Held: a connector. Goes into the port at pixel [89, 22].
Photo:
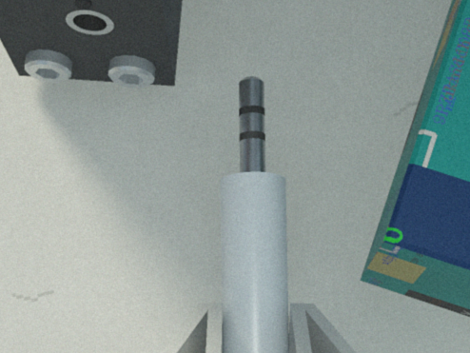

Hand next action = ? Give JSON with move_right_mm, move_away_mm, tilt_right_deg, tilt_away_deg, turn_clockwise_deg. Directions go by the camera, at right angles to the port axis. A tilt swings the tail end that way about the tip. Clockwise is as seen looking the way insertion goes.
{"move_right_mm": -21.6, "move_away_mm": -7.9, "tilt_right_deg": -5, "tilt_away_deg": -4, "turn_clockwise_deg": 0}

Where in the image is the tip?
(251, 79)

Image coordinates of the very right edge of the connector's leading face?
(260, 79)

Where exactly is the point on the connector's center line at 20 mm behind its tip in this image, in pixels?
(253, 224)

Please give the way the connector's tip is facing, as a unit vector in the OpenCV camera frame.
[-0.01, -1.00, 0.10]

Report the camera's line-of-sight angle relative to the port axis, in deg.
62 degrees

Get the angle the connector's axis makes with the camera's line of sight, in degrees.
69 degrees

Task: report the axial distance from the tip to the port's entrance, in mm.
1.3 mm

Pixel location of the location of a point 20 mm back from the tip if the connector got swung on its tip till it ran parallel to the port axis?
(240, 221)

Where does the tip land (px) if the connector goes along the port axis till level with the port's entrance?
(252, 70)
